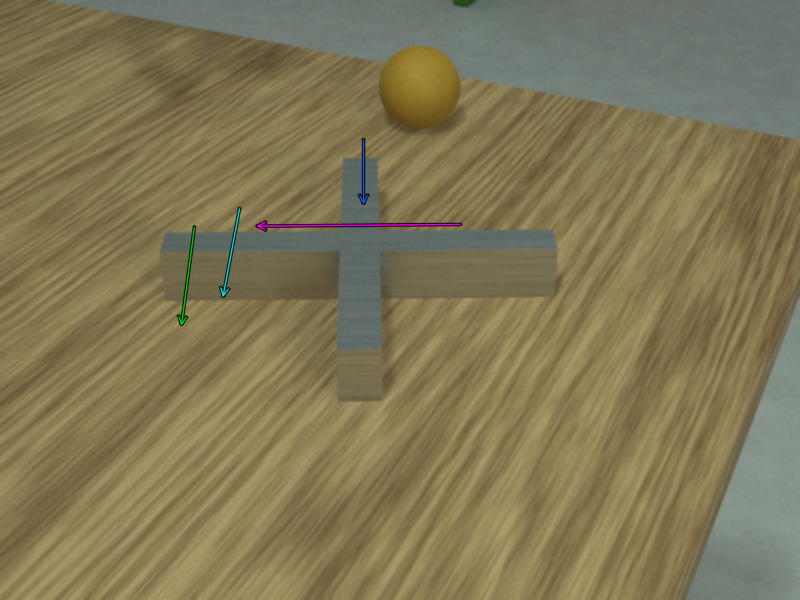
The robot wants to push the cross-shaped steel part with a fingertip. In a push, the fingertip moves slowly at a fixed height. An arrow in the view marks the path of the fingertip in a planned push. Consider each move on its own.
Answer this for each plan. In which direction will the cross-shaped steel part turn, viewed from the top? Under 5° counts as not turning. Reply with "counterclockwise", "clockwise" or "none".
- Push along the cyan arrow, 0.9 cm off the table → counterclockwise
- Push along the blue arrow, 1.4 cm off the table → none
